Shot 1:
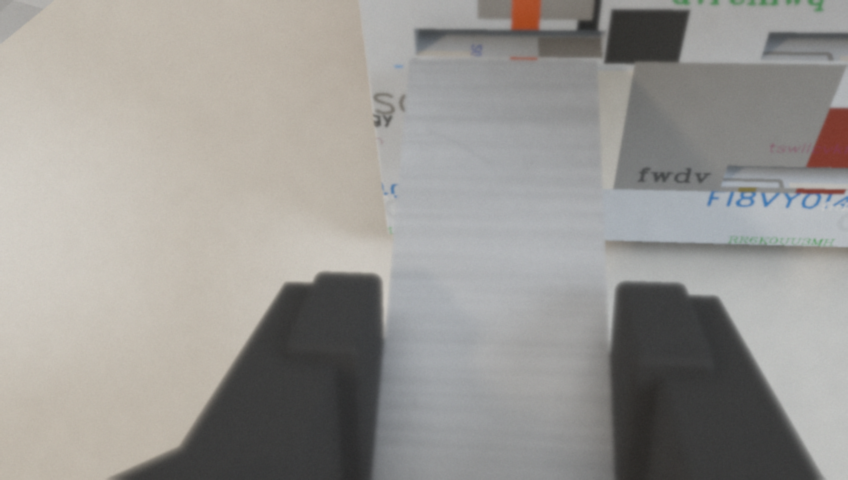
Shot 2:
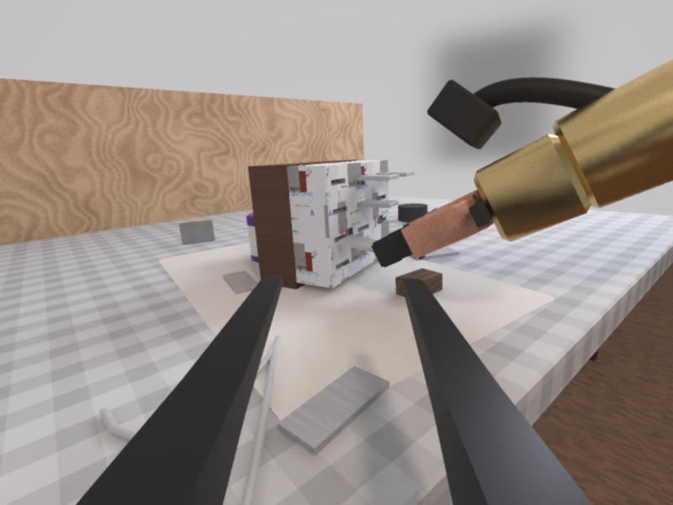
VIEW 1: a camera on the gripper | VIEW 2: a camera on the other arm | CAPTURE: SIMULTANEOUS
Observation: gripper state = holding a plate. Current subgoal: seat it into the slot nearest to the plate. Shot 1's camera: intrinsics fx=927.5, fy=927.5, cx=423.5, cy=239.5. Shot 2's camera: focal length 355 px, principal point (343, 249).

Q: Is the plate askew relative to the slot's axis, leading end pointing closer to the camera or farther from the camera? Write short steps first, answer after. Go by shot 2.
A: If it were straight, the plate would be seen about 61° from end-on
It's seen about 64° from end-on
Its tail end leans 64 - 61 = 3° farther from the camera, so its leading end points closer to the camera
Final answer: Closer
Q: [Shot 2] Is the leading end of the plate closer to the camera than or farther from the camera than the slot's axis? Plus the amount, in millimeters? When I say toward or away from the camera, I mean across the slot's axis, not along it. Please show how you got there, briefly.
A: Shot 2: leading end at (345, 239), slot at (341, 237)
Shot 1: leading end at (502, 67), slot at (508, 43)
Let g be the gap along the axis, d the offset away from shot 2's camera, and s the offset downward in shot 2
s ≈ 0.7 mm
In shot 2 it looks 3.1 mm out along the axis: 0.87 g + 0.49 d = 3.1
In shot 1 it looks -0.7 mm across the axis (right is positive): 0.96 d - 0.26 s = -0.7
Solving: g = 3.9 mm, d = -0.5 mm
Final answer: 0.5 mm closer
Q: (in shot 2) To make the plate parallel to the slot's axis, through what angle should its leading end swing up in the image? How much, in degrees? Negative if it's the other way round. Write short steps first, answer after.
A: Leading end at (345, 239)
20 mm back along its center line: (366, 243)
If it were straight, that would be at (366, 240)
The difference has a component of 3.2 px down in the image
At about 1.22 px/mm, that's 3.2 / 1.22 = 2.6 mm
Its tail end leans asin(2.6 / 20) = 7° that way, so its leading end points up in the image
Final answer: -7
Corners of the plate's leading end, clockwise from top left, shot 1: (409, 57), (597, 59), (594, 78), (411, 76)
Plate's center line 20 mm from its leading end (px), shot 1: (499, 206)
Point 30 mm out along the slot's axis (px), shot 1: (503, 233)
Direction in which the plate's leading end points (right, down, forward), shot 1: [0.06, -0.87, 0.49]
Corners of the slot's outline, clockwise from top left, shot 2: (334, 238), (347, 232), (348, 237), (334, 243)
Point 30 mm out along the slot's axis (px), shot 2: (373, 240)
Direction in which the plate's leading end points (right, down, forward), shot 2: [-0.87, -0.22, 0.44]
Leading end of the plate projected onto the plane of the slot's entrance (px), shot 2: (341, 238)
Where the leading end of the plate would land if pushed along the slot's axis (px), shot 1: (503, 46)
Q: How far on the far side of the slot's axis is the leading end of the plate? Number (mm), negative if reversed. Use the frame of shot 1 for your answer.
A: 0.5
